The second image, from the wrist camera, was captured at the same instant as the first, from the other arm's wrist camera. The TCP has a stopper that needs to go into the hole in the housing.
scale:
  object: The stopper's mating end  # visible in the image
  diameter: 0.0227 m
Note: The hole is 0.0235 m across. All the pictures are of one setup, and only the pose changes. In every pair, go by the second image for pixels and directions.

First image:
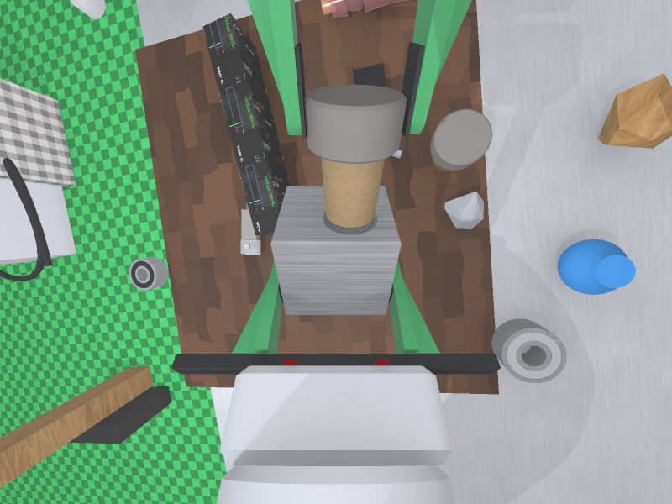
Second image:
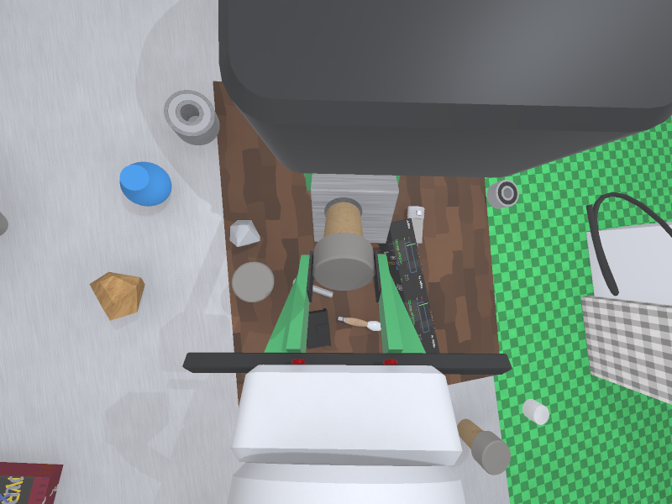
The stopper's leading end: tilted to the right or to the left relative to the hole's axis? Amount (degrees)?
0.0°

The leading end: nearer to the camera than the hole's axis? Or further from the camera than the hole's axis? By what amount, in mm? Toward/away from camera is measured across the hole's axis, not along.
0.0 mm

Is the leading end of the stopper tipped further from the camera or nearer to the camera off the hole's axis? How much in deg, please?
0.0°

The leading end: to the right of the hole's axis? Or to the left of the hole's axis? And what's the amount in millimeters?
0.0 mm

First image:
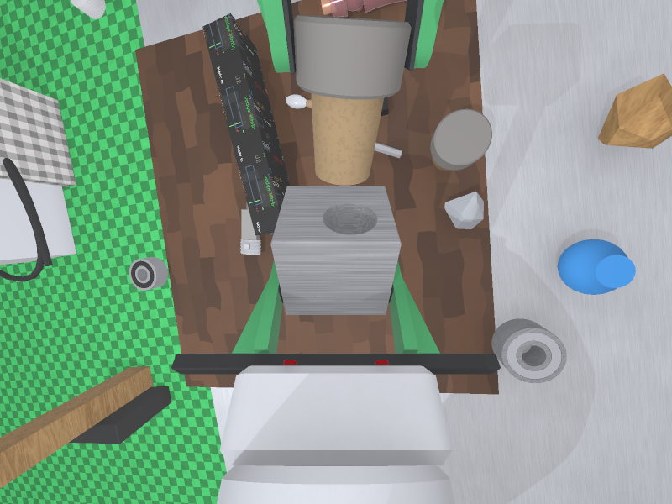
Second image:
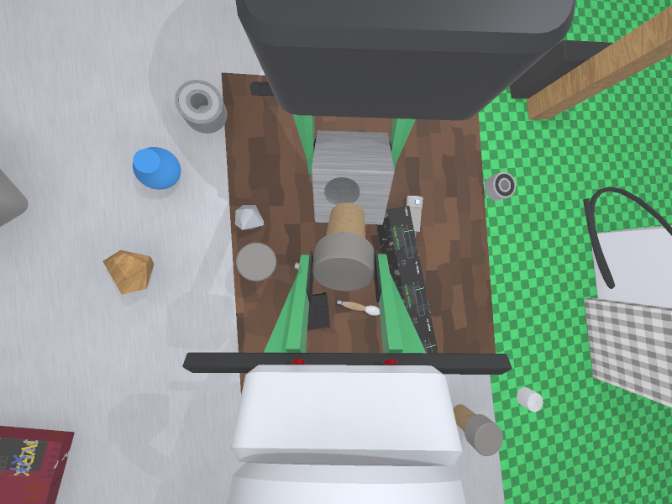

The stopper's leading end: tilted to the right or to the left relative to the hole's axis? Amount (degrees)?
2.7° right

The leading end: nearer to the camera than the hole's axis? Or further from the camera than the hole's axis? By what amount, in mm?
1.6 mm further

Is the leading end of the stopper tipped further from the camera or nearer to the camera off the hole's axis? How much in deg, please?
0.5° further

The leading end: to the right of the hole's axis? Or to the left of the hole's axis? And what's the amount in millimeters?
3.5 mm right

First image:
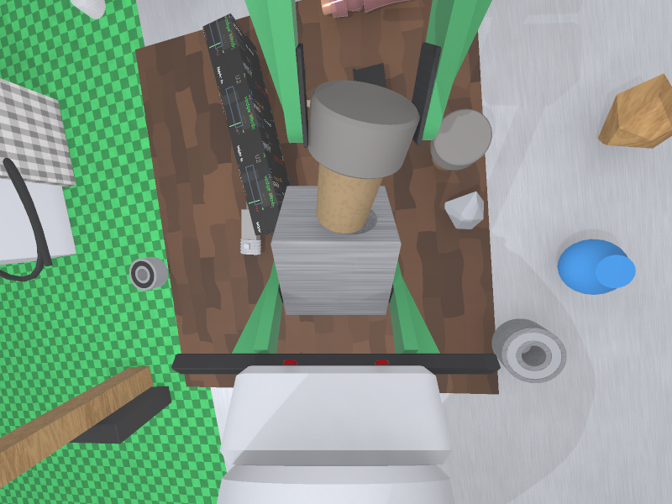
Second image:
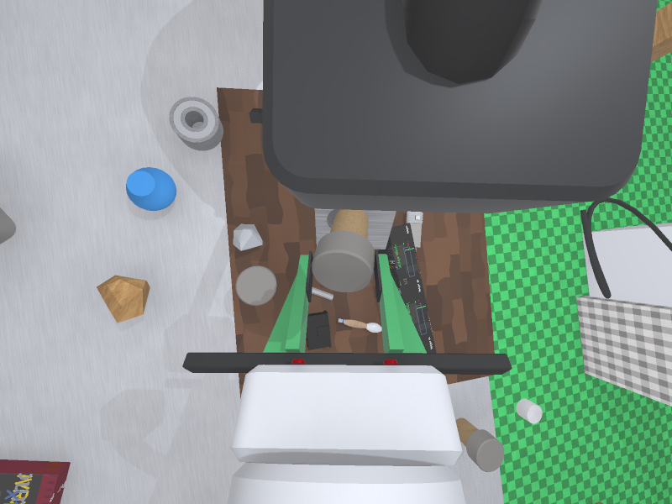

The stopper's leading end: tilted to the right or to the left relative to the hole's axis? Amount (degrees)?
8.0° right

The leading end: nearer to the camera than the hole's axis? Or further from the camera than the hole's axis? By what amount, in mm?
3.1 mm nearer

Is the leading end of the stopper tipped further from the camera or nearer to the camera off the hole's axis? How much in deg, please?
8.3° further

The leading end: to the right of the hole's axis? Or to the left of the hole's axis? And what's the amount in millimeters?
4.1 mm right

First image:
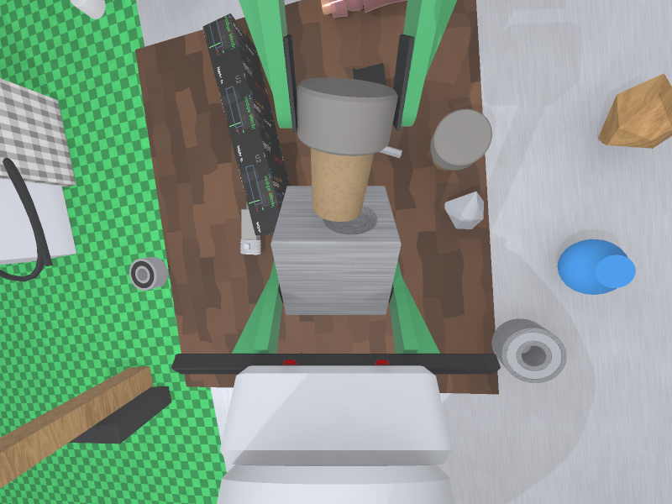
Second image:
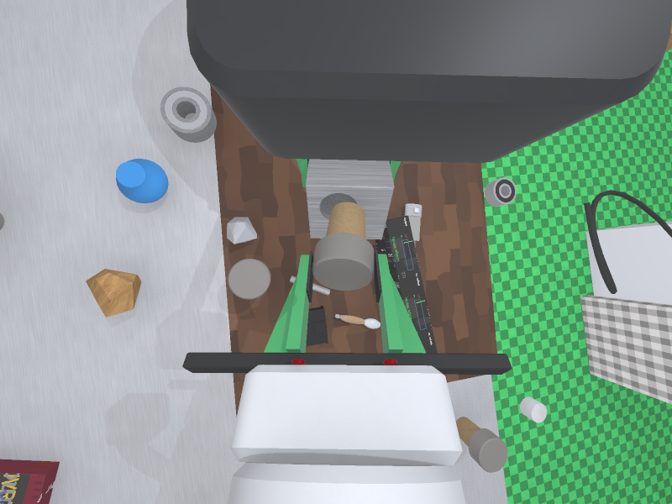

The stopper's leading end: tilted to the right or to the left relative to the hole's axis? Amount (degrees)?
4.2° right

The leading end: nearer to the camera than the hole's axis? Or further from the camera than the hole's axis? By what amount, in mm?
1.5 mm further

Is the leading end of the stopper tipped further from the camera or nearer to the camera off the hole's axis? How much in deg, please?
0.4° nearer

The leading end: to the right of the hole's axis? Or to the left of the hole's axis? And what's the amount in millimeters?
5.5 mm right
